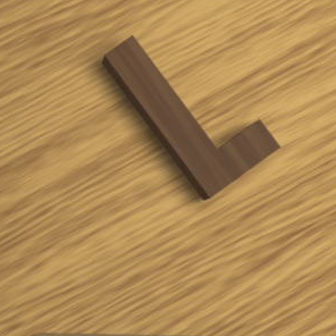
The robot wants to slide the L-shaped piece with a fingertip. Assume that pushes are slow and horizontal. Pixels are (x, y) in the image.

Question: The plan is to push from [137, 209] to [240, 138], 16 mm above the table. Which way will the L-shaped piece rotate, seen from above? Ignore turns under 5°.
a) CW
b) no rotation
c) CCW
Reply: c

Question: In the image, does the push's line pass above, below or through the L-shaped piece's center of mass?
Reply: Below it

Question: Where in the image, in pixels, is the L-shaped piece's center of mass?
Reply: [185, 126]

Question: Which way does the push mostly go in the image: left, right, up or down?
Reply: right
